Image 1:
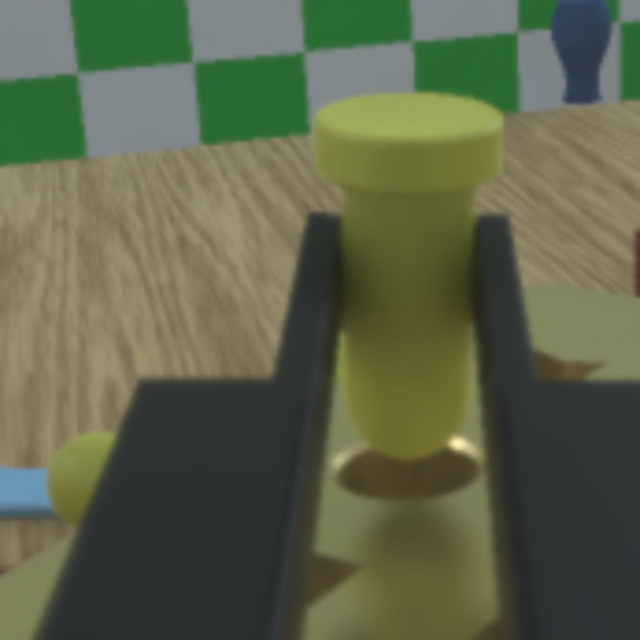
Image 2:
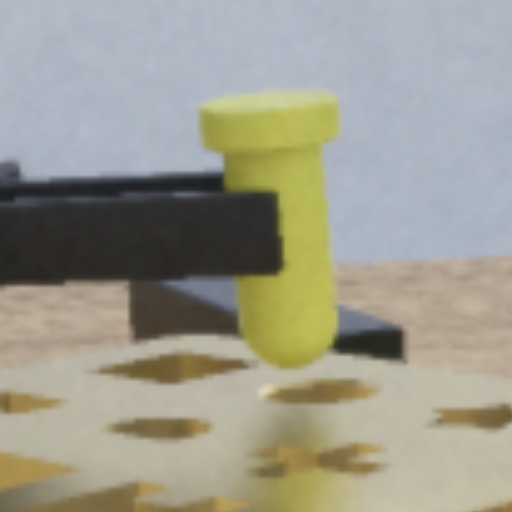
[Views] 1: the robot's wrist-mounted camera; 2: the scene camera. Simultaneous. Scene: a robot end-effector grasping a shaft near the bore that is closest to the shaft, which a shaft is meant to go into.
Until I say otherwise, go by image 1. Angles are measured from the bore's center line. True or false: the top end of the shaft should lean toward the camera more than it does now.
False

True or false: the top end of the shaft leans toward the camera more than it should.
True

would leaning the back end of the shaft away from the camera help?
yes

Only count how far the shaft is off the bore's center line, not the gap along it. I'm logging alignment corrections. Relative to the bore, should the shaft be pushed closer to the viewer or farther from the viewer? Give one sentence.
It should be pushed farther from the viewer.

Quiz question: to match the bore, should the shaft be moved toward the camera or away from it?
Away from it

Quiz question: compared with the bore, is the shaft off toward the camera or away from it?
Toward it

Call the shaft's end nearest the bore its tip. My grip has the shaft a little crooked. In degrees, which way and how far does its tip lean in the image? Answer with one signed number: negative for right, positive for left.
3°
